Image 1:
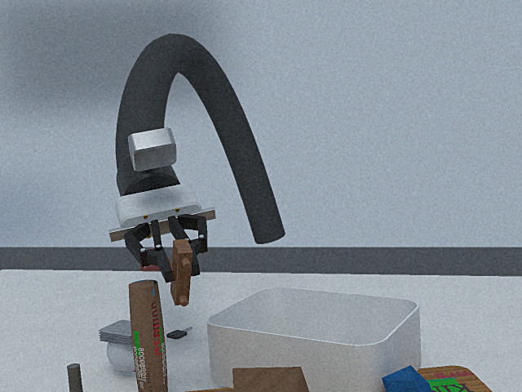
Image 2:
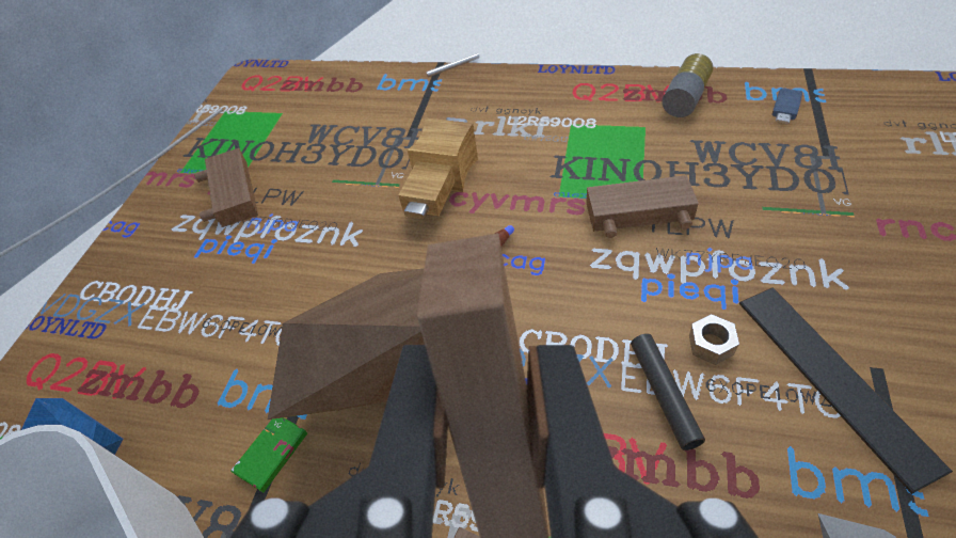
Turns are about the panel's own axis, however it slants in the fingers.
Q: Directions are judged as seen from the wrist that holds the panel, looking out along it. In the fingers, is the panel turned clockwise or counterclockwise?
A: counterclockwise

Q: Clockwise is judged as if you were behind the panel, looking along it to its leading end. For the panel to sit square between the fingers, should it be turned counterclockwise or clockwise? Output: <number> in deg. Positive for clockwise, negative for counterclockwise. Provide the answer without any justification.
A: 10.4

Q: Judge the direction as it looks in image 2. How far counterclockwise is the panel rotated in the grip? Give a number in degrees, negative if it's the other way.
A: 10.4

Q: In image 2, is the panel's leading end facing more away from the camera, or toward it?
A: away

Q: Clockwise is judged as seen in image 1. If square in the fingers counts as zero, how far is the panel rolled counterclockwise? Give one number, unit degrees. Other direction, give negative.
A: -10.4
